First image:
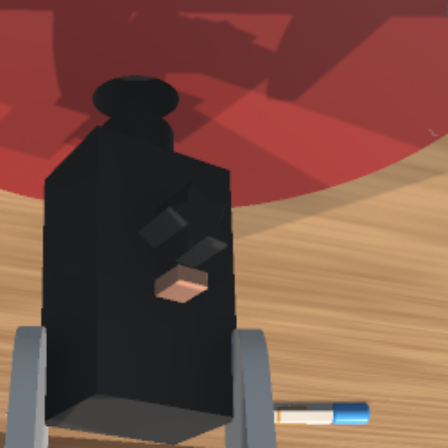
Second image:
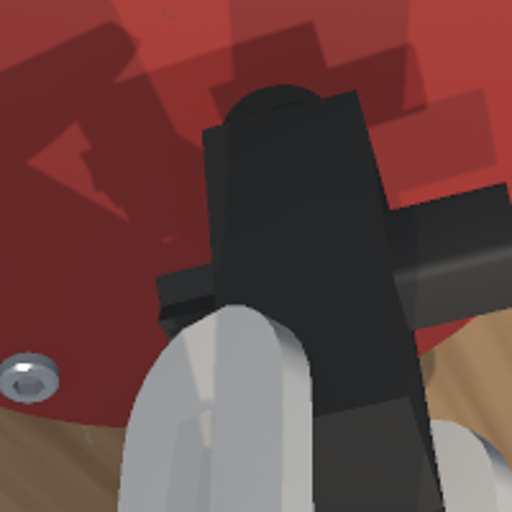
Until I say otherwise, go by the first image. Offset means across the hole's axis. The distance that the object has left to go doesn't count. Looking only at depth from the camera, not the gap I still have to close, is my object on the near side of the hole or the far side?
It's on the far side.

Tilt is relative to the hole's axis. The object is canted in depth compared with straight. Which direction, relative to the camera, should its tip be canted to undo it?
Toward the camera

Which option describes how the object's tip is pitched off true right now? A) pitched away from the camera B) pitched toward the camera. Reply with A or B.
A

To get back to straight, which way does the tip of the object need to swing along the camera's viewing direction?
Toward the camera
